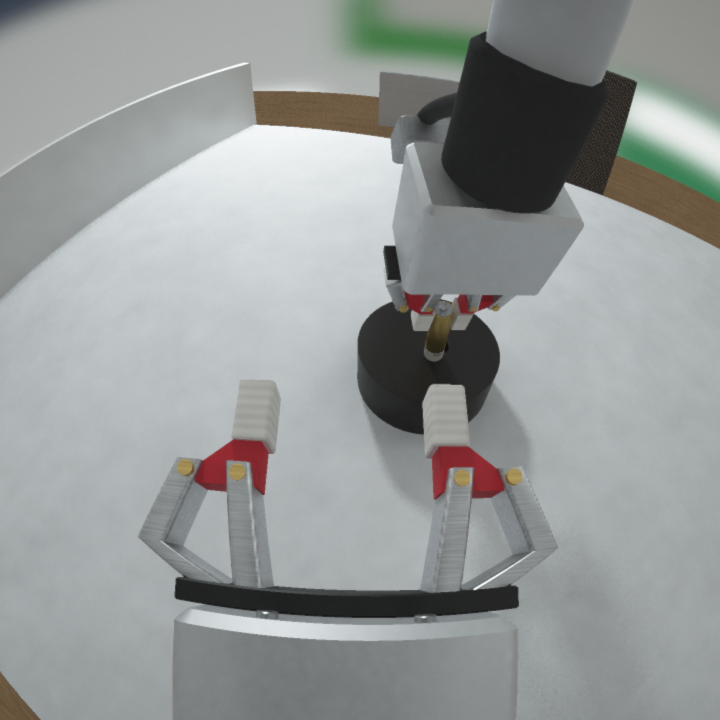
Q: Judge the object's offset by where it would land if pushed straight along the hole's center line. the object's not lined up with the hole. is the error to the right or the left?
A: to the left

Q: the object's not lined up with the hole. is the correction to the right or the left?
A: to the right

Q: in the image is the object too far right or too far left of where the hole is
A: too far left

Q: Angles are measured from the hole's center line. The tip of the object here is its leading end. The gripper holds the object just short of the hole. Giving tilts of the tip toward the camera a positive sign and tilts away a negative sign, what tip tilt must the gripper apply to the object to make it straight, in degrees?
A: +7°

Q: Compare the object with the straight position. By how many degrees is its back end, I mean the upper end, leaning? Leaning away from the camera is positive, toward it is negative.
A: -7°

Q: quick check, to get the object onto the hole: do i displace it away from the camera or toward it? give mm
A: away from the camera, 10.7 mm

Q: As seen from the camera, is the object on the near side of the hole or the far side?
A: near
